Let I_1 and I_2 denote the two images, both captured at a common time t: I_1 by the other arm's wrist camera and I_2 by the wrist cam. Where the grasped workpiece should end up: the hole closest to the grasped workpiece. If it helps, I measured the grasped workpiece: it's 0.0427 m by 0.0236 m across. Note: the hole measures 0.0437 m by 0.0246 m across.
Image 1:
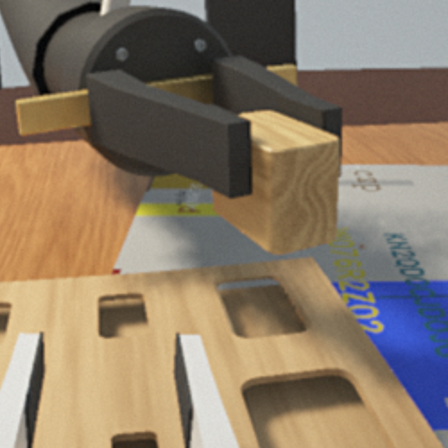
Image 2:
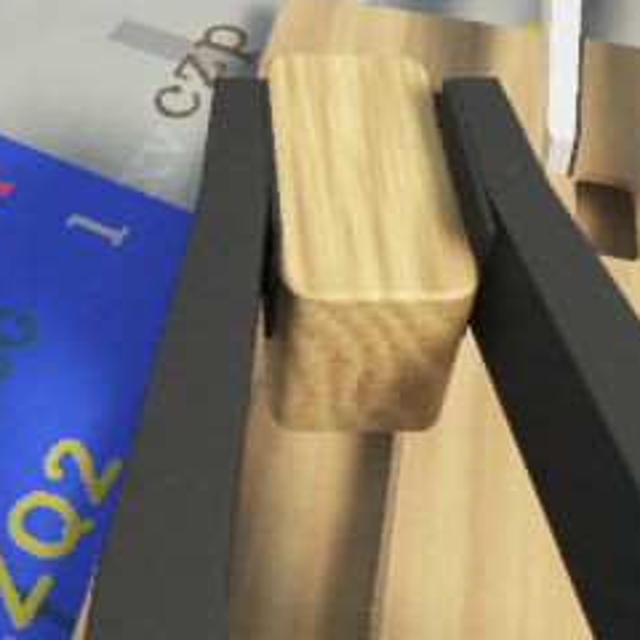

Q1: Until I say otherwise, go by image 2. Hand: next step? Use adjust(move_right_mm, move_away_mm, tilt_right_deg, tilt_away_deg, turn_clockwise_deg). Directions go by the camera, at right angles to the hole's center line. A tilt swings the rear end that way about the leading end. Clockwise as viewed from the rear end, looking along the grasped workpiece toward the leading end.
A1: adjust(-1.1, -14.9, -1, 0, 15)
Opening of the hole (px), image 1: (259, 301)
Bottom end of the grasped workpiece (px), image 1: (271, 223)
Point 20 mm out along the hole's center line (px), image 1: (260, 250)
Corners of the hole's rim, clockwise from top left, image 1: (214, 277), (277, 271), (310, 329), (237, 337)
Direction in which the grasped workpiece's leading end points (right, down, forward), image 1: [0.08, 0.94, 0.34]
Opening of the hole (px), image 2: (306, 509)
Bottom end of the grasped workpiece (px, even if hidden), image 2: (339, 299)
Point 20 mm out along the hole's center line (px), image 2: (313, 445)
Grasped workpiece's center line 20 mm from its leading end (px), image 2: (353, 212)
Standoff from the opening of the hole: 35.8 mm
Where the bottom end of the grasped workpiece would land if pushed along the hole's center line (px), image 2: (323, 425)
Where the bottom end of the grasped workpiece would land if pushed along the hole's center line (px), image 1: (268, 323)
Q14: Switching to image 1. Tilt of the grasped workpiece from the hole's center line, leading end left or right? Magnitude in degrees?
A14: 1 degree right
